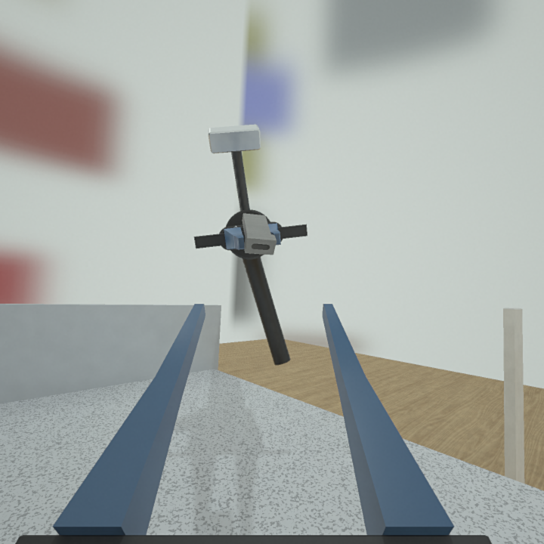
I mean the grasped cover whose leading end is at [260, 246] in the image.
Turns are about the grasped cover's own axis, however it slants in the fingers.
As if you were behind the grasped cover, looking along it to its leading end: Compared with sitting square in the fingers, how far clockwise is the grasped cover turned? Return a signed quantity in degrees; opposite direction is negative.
-13
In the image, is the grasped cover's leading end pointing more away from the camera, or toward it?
Toward
